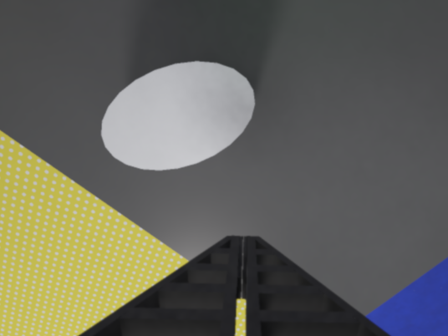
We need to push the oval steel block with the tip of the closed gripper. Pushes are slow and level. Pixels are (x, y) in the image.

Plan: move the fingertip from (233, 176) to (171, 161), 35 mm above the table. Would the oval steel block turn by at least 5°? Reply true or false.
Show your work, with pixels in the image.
In the image, it goes mostly left.
The center of mass is at (183, 116). Projected to the push's height, it's at (179, 118).
The push's line passes below the center of mass.
Pushing left, below the center of mass, turns it clockwise.
Answer: true
